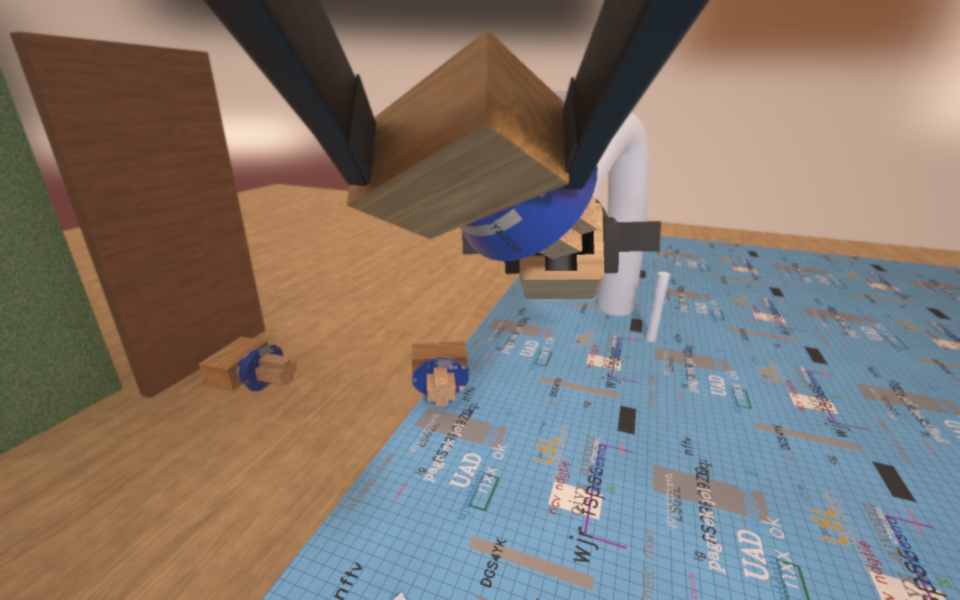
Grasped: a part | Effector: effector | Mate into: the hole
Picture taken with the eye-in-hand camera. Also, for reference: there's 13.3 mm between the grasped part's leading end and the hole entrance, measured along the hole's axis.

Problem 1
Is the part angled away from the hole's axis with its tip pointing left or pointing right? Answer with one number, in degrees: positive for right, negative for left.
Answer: 34
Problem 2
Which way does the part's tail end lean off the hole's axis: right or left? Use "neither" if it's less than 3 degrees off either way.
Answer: Left
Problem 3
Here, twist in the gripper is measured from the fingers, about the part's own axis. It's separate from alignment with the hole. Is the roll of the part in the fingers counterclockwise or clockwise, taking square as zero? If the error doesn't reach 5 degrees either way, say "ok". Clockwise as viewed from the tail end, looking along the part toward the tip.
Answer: ok
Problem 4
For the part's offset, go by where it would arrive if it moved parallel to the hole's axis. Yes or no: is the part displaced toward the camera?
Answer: No
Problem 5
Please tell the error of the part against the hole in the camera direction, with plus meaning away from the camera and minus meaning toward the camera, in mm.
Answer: +1.1 mm
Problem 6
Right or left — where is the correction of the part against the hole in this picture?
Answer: Left
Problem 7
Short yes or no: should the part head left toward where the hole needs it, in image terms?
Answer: Yes
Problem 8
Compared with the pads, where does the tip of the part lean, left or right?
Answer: Right
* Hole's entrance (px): (561, 240)
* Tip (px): (567, 224)
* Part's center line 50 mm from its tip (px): (481, 172)
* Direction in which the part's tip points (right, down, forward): [0.69, 0.21, 0.70]
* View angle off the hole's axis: 24 degrees
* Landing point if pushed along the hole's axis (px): (566, 238)
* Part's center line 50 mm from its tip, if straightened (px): (572, 149)
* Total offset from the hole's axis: 2.4 mm
